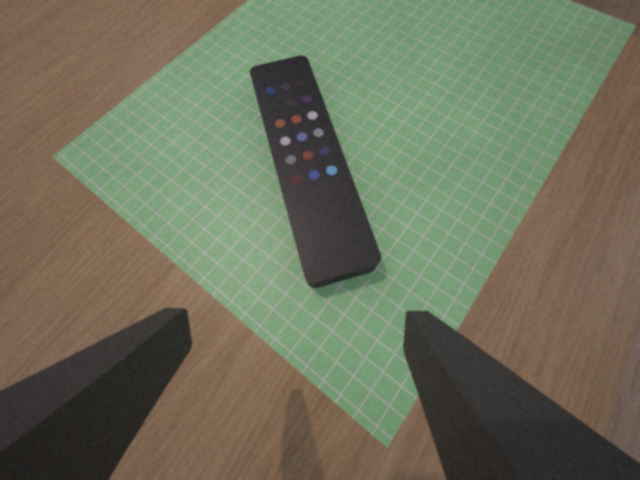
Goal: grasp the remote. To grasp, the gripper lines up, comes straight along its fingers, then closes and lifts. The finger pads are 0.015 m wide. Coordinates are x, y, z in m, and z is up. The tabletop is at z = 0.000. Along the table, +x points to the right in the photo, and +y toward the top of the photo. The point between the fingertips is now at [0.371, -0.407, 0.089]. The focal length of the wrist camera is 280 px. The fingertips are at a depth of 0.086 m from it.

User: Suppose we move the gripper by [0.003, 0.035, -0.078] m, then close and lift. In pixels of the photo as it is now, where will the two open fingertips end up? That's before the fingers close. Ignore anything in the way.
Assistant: [262, 272] and [370, 273]

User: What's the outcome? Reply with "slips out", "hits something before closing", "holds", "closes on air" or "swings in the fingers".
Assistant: hits something before closing
